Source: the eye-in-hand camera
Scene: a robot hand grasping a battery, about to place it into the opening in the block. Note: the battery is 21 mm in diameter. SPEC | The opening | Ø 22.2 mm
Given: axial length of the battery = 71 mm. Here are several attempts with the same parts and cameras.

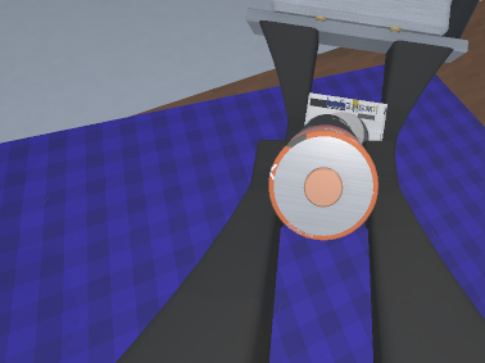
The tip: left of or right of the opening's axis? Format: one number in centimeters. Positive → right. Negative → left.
-0.6
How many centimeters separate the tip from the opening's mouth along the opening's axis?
Unclear from nearly end-on: roughly 0 to 1.6 cm. A side view would help.

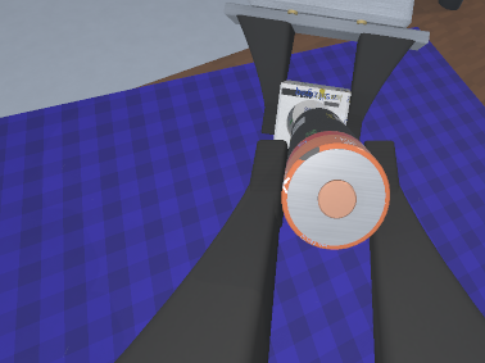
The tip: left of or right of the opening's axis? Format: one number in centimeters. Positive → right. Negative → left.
0.5
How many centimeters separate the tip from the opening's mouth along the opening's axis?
Unclear from nearly end-on: roughly 1.8 to 3.5 cm. A side view would help.

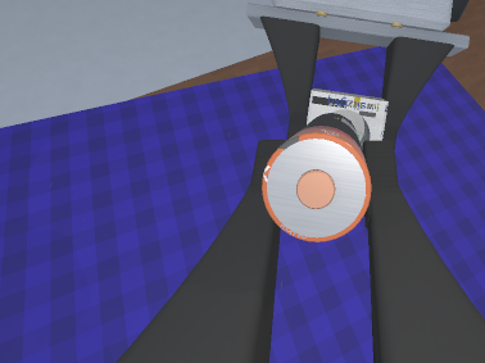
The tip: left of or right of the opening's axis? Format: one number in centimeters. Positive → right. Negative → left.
-0.5
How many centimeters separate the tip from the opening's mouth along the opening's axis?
Unclear from nearly end-on: roughly 0.3 to 1.9 cm. A side view would help.

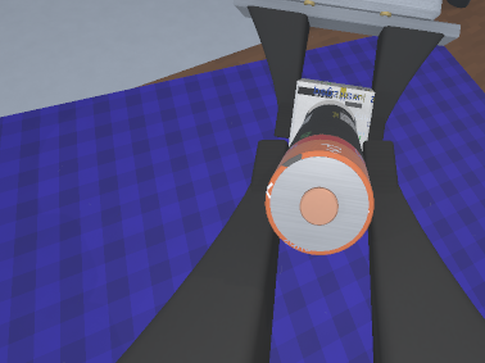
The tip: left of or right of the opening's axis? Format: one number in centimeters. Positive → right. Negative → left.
0.0
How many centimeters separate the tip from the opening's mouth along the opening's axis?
Unclear from nearly end-on: roughly 0.3 to 1.8 cm. A side view would help.

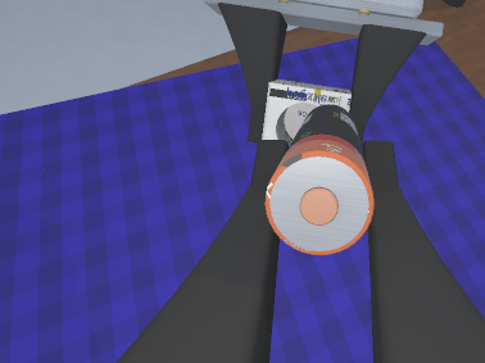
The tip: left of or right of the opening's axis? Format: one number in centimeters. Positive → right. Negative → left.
1.0
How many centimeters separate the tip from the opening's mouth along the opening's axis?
Unclear from nearly end-on: roughly 0 to 0.9 cm. A side view would help.

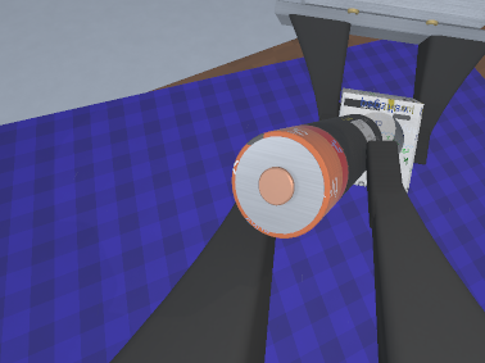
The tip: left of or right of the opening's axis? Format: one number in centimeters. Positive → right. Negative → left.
-0.9
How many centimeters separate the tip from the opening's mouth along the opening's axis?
Unclear from nearly end-on: roughly 0 to 1.5 cm. A side view would help.

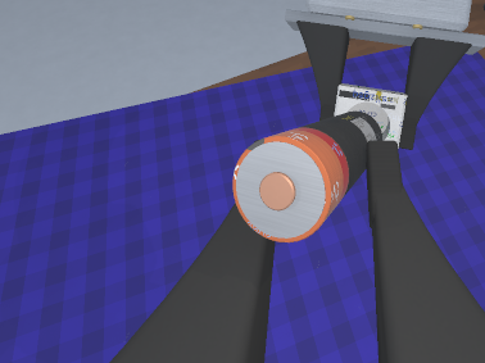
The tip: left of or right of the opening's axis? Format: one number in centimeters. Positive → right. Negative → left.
-0.3
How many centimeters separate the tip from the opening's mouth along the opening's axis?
Unclear from nearly end-on: roughly 2.4 to 4.2 cm. A side view would help.

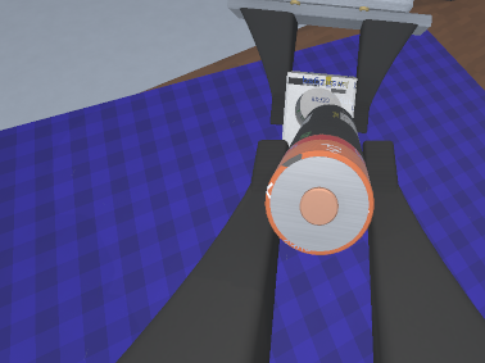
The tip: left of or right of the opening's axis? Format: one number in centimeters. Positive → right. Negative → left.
0.6
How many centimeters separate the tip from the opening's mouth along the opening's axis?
Unclear from nearly end-on: roughly 2 to 3.7 cm. A side view would help.
